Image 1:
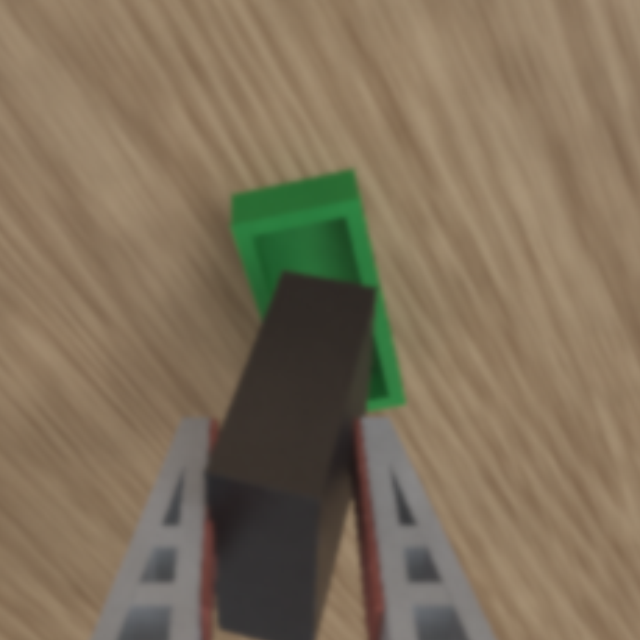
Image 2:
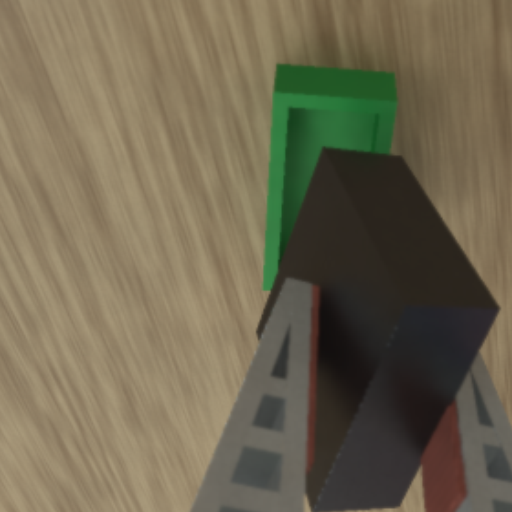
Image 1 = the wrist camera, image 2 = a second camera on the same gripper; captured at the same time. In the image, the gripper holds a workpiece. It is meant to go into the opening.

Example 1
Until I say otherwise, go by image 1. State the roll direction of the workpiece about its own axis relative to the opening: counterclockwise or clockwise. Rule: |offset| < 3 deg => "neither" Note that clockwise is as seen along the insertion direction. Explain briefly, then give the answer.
Across its leading end, its midline runs from (282, 357) to (369, 375)
Matched to the opening, that would run from (284, 365) to (369, 368)
So it's rolled about 14° clockwise
Answer: clockwise
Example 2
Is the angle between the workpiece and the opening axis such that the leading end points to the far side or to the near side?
near side
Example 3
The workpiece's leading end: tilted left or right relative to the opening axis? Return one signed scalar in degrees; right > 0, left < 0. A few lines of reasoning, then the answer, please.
Leading end at (325, 366)
30 mm back along its center line: (271, 544)
If it were straight, that would be at (340, 535)
The difference has a component of 70.5 px left
At about 8.14 px/mm, that's 70.5 / 8.14 = 8.7 mm
Its back end leans asin(8.7 / 30) = 17° that way, so its leading end points right
Answer: 17
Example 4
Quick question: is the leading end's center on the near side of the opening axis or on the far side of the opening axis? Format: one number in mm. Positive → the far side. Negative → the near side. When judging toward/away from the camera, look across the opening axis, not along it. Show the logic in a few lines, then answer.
Image 1: leading end at (325, 366), opening at (324, 321)
Image 2: leading end at (326, 246), opening at (324, 203)
Let g be the gap along the axis, d the offset away from image 1's camera, and s the offset to the right in image 1
s ≈ -0.4 mm
In image 1 it looks 6.6 mm out along the axis: 0.64 g + 0.77 d = 6.6
In image 2 it looks 6.8 mm out along the axis: 0.63 g - 0.76 d - 0.15 s = 6.8
Solving: g = 10.5 mm, d = -0.2 mm
Answer: -0.2
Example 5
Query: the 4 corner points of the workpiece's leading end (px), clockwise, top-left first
(282, 269), (377, 286), (363, 450), (282, 432)
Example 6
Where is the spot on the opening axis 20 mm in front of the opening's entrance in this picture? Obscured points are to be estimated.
(332, 413)
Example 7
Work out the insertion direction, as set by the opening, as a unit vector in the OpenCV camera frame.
[0.00, -0.54, 0.84]
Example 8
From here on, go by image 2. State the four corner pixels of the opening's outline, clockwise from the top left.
(288, 107), (379, 113), (356, 286), (277, 281)
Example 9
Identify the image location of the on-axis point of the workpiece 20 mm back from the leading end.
(366, 337)
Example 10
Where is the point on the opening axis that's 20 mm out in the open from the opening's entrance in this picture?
(322, 288)
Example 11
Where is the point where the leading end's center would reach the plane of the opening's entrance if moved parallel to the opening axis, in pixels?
(327, 204)
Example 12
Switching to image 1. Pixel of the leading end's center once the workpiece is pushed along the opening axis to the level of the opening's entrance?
(321, 321)
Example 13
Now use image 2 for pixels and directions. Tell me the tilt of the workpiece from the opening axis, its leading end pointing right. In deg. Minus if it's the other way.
-17
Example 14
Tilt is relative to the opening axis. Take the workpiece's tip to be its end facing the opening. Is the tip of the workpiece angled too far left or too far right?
Too far left
